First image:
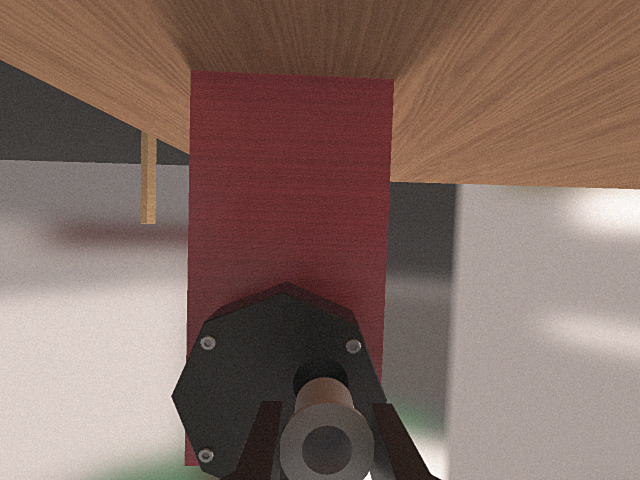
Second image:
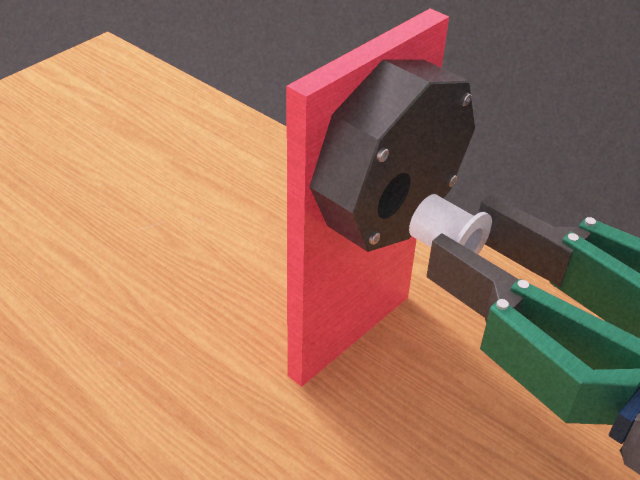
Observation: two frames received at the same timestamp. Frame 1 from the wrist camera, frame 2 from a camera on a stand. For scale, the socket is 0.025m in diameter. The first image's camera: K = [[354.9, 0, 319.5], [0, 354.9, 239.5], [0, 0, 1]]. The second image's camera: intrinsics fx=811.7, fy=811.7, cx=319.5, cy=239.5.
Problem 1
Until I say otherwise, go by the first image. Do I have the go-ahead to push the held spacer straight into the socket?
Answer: Yes. It's lined up and straight, so slide it straight in.
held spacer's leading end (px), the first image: (324, 405)
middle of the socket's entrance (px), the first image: (320, 384)
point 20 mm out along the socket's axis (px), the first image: (322, 407)
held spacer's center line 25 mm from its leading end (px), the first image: (326, 445)
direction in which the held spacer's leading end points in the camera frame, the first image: [-0.02, -0.05, 1.00]
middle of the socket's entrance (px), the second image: (394, 196)
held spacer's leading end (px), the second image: (424, 215)
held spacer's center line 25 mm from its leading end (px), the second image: (467, 240)
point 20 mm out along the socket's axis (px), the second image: (427, 215)
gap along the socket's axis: 18.9 mm
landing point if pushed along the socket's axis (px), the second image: (393, 197)
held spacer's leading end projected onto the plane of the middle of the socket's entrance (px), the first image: (322, 383)
